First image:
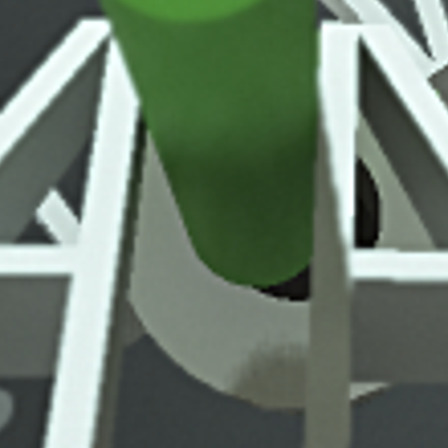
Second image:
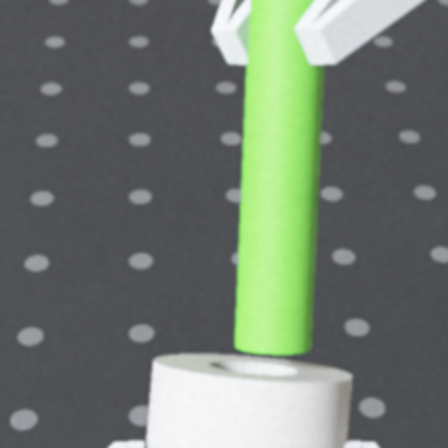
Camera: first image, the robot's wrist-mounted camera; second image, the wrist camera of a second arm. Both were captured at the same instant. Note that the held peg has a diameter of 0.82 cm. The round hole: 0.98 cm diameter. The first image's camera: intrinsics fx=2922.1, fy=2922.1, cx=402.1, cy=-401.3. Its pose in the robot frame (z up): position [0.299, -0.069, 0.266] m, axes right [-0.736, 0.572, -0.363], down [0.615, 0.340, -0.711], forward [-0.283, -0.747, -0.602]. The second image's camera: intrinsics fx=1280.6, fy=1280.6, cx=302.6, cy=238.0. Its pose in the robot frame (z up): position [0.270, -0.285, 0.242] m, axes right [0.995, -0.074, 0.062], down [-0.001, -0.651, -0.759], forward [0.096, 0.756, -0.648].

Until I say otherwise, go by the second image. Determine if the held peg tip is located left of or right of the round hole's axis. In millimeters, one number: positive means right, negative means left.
2.0

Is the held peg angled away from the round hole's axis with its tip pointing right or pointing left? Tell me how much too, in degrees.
2.4° right

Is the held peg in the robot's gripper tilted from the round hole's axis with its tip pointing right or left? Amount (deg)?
2.4° right

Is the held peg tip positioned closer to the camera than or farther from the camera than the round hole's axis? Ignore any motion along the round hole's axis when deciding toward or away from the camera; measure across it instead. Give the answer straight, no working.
closer

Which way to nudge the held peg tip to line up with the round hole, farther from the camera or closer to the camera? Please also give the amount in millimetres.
1.3 mm farther

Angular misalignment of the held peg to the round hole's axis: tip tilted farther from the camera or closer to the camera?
farther

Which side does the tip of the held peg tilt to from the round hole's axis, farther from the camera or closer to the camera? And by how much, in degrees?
3.4° farther
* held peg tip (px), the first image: [256, 214]
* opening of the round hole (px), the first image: [297, 214]
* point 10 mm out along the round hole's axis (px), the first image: [294, 200]
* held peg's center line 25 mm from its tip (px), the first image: [240, 137]
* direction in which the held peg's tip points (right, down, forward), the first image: [-0.01, 0.35, 0.94]
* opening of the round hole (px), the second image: [253, 367]
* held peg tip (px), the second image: [273, 347]
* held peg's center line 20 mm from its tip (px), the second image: [281, 163]
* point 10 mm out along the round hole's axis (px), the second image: [261, 276]
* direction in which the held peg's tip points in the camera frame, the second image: [-0.05, 1.00, 0.07]
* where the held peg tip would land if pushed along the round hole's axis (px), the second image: [271, 370]
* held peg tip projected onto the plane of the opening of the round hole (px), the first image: [258, 218]

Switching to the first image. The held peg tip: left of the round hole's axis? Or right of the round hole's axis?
left

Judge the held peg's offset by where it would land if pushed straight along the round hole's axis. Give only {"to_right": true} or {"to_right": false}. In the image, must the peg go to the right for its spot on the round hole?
{"to_right": true}
